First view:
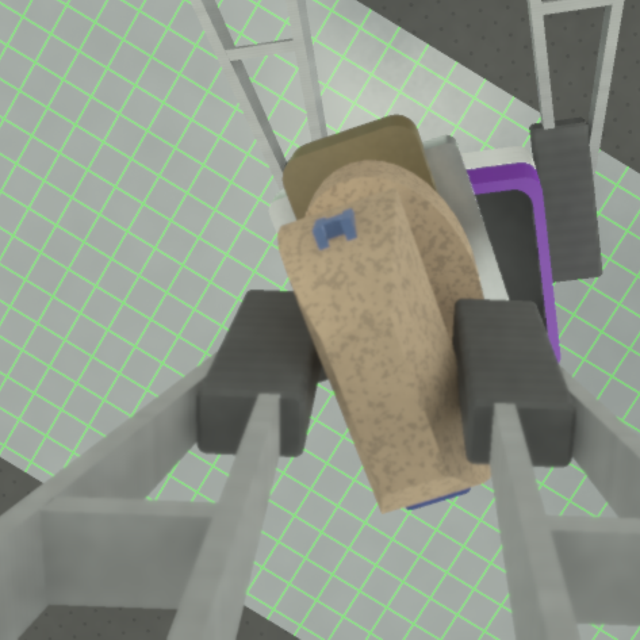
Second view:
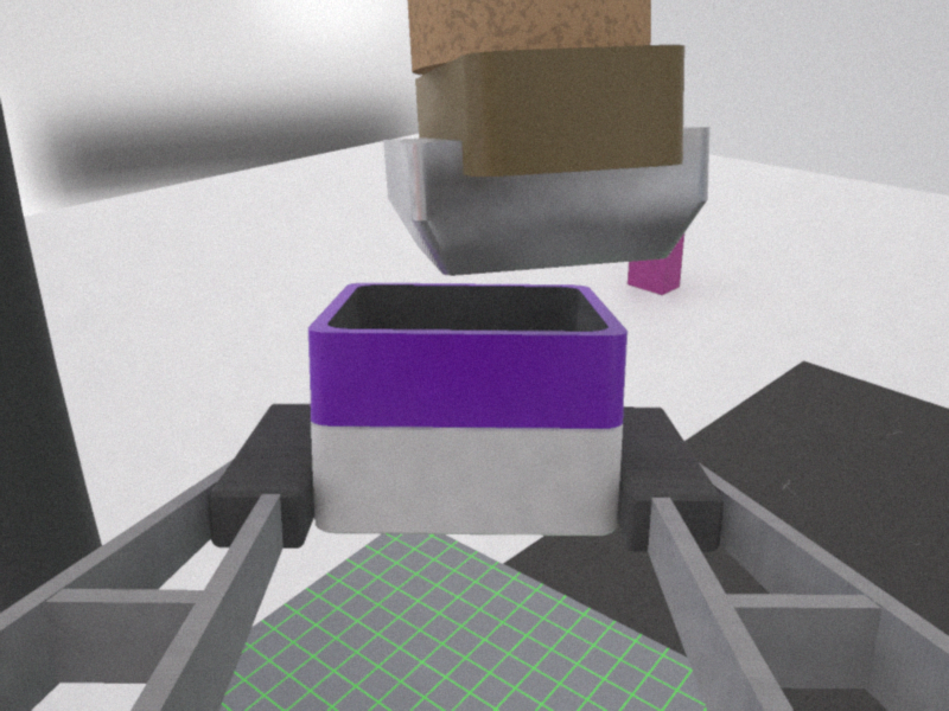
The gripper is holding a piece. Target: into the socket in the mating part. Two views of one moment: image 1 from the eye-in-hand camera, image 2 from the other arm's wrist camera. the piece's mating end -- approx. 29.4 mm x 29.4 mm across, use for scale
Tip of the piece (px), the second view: (531,251)
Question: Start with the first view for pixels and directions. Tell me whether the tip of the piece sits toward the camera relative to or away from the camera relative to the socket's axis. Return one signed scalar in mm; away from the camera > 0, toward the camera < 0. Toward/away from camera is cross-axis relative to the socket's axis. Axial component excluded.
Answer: -11
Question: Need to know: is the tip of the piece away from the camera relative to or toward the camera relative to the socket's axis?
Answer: Toward
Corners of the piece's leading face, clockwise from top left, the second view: (416,245), (597,231), (672,258), (444,276)
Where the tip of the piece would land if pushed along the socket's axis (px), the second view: (529,324)
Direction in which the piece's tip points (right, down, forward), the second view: [0.05, 0.96, 0.27]
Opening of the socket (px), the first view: (448,288)
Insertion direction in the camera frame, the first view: [0.05, -0.31, 0.95]
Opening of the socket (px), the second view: (468,304)
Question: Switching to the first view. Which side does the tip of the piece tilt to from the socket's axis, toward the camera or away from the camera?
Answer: Away
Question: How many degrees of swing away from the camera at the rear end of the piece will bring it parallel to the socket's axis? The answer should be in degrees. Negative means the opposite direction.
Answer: 3
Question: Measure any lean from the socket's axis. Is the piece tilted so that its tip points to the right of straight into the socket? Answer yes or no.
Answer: no
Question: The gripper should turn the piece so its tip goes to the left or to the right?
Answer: So the tip goes to the right.
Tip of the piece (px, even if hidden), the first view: (393,239)
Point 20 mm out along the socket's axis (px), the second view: (469,146)
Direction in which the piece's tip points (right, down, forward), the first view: [0.00, -0.27, 0.96]
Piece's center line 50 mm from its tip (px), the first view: (388,363)
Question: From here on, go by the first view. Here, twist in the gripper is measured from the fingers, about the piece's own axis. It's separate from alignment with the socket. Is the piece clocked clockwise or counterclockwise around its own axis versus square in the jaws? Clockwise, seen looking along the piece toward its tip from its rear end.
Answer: Counterclockwise
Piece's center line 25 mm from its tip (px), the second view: (524,13)
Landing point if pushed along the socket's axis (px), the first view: (397,223)
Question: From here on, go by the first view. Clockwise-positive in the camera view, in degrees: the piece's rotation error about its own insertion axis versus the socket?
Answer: -10°
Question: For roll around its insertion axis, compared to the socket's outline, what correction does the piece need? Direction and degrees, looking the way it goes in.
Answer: Clockwise 10°
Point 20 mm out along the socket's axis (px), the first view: (446,335)
